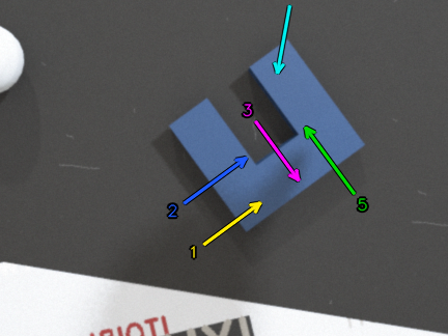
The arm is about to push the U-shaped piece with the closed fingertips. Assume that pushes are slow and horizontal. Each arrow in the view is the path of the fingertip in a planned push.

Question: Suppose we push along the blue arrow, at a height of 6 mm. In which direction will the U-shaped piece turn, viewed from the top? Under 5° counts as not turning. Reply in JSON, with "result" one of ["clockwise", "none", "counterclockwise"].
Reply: {"result": "none"}

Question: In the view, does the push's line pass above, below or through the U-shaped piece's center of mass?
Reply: Through it

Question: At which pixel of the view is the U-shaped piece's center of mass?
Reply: [269, 140]

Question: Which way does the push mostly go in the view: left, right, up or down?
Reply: right

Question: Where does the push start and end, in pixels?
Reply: From [184, 202] to [245, 158]
